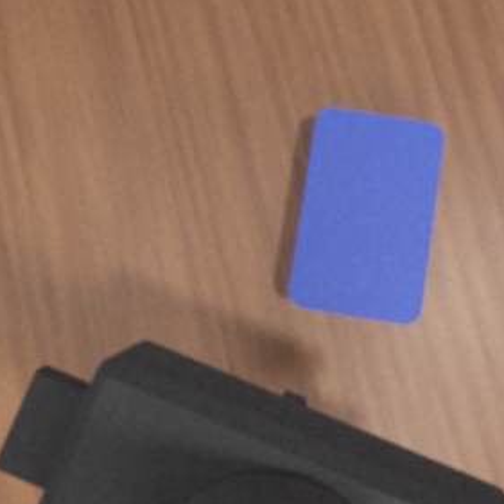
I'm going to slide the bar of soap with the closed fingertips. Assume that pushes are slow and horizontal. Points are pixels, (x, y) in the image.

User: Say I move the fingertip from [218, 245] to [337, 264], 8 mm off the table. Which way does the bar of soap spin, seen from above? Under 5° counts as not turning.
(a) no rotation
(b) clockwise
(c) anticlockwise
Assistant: c

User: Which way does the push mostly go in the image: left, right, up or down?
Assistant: right
